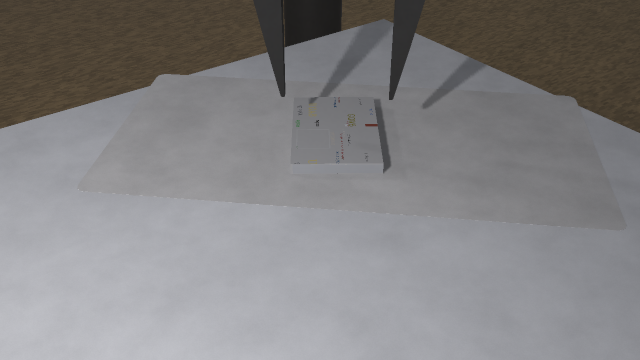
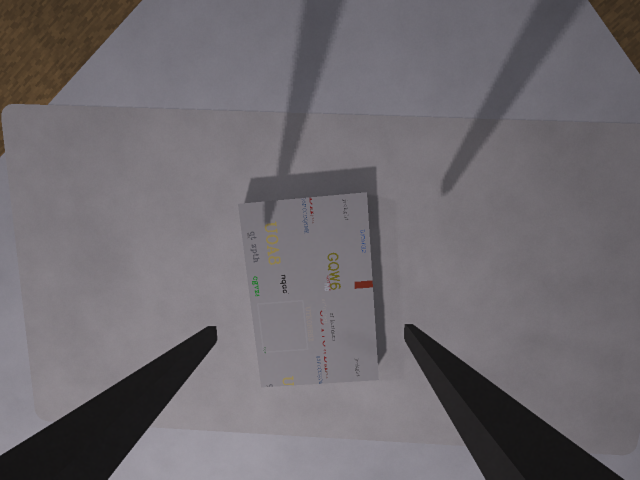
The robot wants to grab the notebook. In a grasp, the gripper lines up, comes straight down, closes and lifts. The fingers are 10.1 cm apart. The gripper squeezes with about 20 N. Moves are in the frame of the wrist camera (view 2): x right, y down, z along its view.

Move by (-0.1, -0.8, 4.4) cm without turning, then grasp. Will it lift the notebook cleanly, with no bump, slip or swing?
Yes

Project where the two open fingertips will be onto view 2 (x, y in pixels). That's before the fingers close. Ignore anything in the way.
(242, 298) and (381, 296)
